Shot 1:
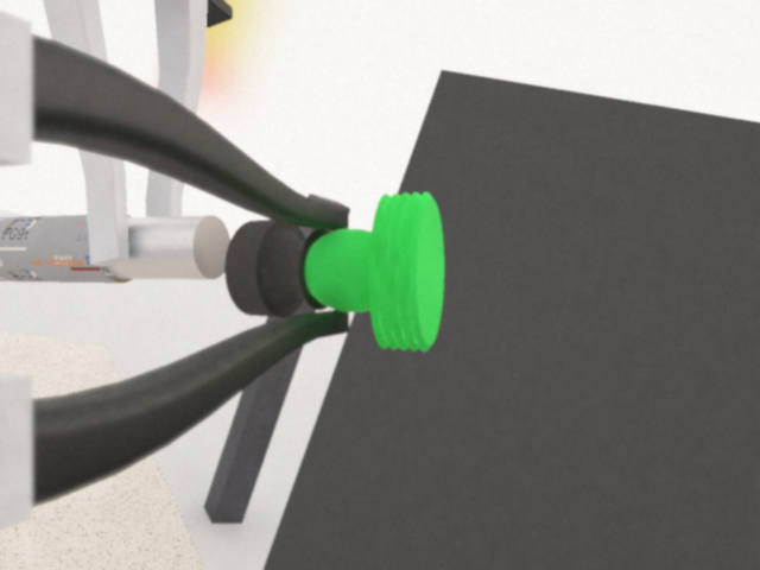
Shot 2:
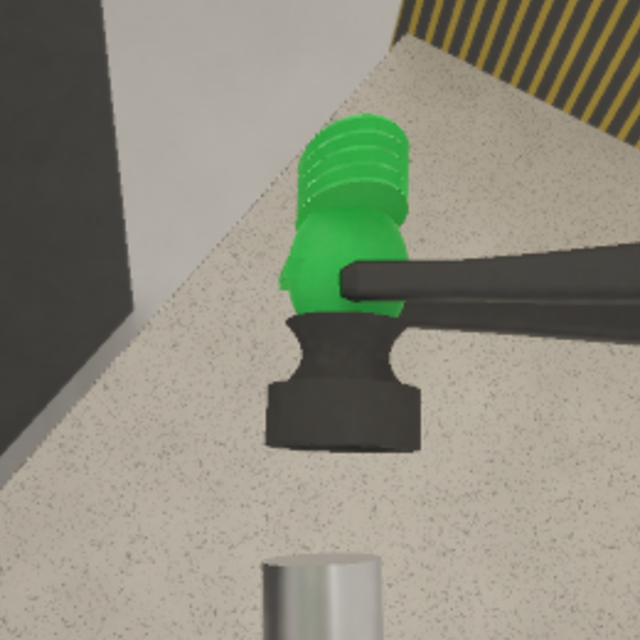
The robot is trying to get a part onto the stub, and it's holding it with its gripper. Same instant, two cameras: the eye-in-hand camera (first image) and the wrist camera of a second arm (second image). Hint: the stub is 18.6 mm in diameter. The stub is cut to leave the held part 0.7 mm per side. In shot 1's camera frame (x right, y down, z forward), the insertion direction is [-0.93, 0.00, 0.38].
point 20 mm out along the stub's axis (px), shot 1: (273, 246)
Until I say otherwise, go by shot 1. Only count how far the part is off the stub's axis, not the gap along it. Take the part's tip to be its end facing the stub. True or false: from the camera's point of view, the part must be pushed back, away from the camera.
True
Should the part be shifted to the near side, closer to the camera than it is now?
No
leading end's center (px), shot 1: (254, 267)
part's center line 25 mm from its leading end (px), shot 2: (347, 303)
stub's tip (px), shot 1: (212, 247)
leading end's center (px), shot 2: (342, 448)
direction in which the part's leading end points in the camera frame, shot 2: [-0.03, 0.98, -0.21]
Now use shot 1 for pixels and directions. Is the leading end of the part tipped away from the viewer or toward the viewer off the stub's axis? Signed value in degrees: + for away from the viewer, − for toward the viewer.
+4
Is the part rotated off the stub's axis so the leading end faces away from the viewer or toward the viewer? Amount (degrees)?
4° away
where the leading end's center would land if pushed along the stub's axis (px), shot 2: (345, 553)
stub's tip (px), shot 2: (321, 558)
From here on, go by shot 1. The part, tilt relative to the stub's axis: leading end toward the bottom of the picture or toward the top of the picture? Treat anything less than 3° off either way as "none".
none
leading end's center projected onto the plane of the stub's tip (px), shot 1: (202, 267)
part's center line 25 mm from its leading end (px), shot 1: (333, 269)
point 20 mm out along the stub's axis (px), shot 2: (318, 429)
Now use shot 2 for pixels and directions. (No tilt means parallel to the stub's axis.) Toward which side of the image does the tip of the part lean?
Left
